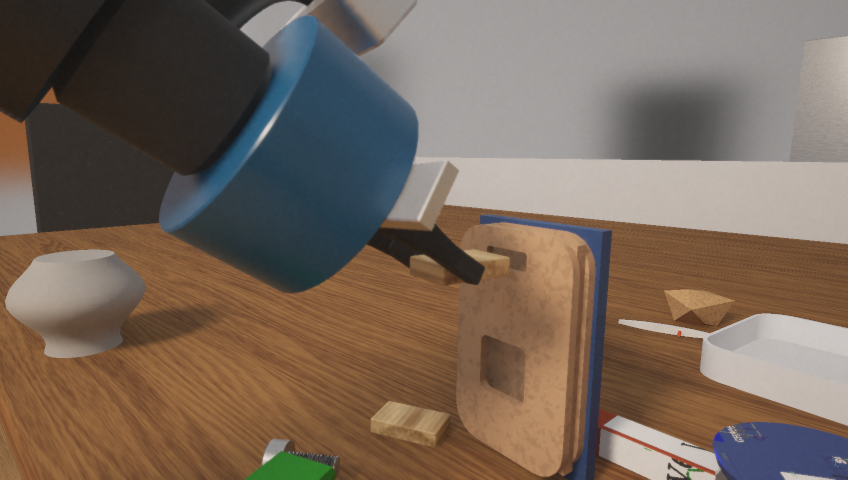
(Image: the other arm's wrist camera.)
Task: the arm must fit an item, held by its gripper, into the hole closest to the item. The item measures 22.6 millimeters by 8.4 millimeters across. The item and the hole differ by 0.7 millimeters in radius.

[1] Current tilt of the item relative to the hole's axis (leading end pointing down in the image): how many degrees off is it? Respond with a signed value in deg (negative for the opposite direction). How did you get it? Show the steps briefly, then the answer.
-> Leading end at x=490, y=262
30 mm back along its center line: x=440, y=268
If it were straight, that would be at x=440, y=270
The difference has a component of 1.9 px up in the image
At about 2.42 px/mm, that's 1.9 / 2.42 = 0.8 mm
Its rear end leans asin(0.8 / 30) = 2° that way, so its leading end points down in the image
Answer: 2
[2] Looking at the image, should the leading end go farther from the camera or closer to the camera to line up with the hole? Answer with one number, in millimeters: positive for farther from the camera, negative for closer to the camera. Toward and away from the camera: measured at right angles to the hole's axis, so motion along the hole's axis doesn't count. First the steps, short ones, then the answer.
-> Leading end at x=490, y=262, hole at x=505, y=259
Gap along the axis ≈ 7.2 mm
Pushed straight in, it lands at x=501, y=260
Its miss has a component of 3.9 px farther from the camera
Scale that way ≈ 1.62 px/mm
Offset = 3.9 / 1.62 = 2.4 mm
Answer: -2.4
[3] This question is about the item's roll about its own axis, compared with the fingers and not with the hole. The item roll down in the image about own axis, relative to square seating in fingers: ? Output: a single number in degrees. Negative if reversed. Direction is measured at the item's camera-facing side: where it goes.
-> 5
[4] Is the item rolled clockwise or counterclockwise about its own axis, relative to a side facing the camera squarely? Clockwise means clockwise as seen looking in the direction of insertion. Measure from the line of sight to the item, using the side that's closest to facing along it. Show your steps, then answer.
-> Across its leading end, its midline runs from x=490, y=269 to x=491, y=254
Square to the camera, that would run from x=492, y=270 to x=489, y=254
So it's rolled about 16° clockwise
Answer: Clockwise
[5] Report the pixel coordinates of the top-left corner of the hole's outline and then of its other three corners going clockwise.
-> x=487, y=245, x=527, y=253, x=526, y=275, x=486, y=265
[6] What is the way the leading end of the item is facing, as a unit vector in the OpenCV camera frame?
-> [0.79, -0.07, 0.61]
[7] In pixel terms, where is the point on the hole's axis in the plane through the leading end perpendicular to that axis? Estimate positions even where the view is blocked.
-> x=494, y=261
